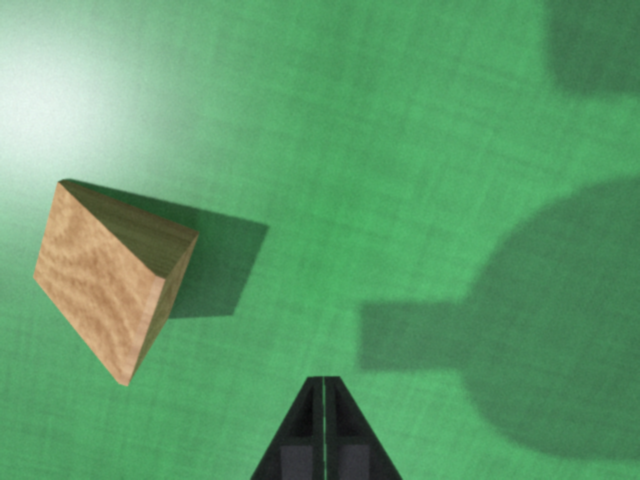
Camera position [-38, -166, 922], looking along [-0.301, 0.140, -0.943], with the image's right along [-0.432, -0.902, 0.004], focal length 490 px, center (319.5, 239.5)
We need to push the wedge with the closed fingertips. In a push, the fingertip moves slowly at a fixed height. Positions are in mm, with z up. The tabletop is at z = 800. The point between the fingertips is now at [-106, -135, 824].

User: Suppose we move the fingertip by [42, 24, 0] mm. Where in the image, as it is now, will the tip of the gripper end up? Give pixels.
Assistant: [143, 298]

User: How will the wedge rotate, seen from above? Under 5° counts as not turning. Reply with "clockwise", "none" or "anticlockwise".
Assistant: anticlockwise
